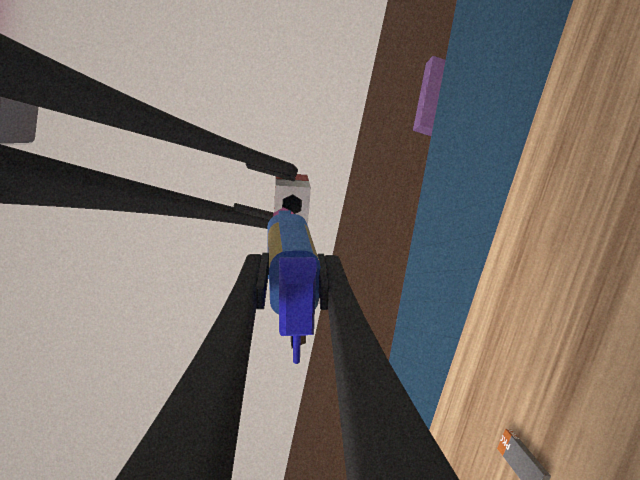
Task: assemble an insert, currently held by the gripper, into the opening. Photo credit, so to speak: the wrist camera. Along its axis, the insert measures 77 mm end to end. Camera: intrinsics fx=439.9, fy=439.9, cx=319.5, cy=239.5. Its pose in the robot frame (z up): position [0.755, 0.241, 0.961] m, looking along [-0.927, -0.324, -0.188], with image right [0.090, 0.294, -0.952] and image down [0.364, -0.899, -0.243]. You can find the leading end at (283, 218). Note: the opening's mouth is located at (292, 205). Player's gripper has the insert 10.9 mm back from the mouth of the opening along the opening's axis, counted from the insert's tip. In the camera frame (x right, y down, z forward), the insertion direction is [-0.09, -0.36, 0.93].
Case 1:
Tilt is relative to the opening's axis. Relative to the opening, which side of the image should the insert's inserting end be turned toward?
Right

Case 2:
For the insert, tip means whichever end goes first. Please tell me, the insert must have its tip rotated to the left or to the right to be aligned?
To the right.

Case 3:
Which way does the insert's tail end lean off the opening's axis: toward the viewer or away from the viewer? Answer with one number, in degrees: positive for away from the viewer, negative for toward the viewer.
-1.1

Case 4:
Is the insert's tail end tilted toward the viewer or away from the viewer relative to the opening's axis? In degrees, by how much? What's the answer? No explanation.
Toward, 1.1 degrees

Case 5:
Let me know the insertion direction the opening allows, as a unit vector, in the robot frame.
[-1.00, 0.00, 0.00]

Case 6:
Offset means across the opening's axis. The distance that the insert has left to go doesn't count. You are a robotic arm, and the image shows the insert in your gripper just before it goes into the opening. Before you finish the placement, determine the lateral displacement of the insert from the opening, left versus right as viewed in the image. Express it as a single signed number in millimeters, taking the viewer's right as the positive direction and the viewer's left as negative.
-4.0 mm

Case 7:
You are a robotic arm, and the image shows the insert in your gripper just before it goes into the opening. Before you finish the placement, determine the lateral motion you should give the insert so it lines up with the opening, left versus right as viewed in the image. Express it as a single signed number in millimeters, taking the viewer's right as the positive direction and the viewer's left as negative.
+4.0 mm

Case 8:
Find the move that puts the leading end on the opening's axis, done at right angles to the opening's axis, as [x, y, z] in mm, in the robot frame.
[0.0, 3.2, -3.1]

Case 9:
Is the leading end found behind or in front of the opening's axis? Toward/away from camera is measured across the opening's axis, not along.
Behind

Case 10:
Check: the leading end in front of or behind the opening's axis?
Behind

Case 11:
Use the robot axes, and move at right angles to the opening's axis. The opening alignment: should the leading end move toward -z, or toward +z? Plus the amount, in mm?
-z, 3.1 mm

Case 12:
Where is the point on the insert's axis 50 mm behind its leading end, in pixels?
(291, 266)

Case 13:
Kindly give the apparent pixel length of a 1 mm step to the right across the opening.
2.3

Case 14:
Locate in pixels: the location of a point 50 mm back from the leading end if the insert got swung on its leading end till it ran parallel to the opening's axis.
(284, 270)

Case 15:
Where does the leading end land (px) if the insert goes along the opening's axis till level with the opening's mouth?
(283, 210)
